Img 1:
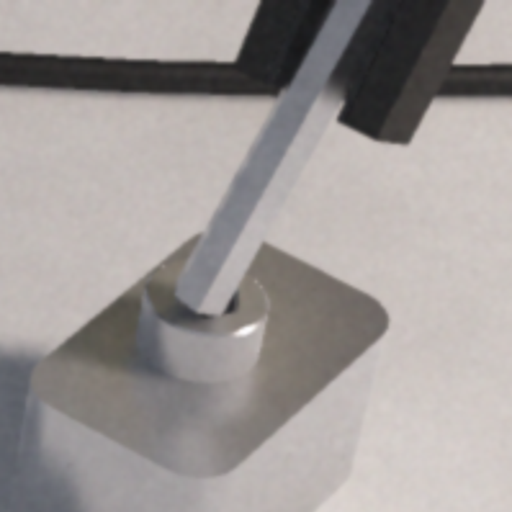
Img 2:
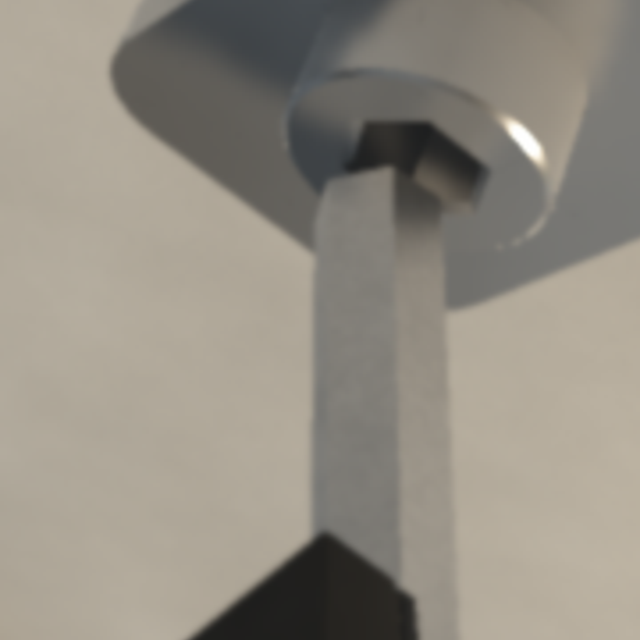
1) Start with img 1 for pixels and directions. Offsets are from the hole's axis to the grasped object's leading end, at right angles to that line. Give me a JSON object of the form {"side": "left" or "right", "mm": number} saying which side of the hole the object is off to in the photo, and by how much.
{"side": "left", "mm": 1.4}
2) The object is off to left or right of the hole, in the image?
Left
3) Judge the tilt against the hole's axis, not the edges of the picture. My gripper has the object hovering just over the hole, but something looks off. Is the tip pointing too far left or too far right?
Too far left.
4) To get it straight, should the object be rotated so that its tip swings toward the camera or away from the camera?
Away from the camera
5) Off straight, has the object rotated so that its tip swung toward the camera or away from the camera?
Toward the camera
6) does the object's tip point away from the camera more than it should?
no
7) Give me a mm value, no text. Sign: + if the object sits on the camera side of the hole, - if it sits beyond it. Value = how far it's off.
3.6
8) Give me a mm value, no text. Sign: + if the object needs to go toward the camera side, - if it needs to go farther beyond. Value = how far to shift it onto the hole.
-3.6
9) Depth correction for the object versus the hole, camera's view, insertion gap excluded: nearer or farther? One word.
farther
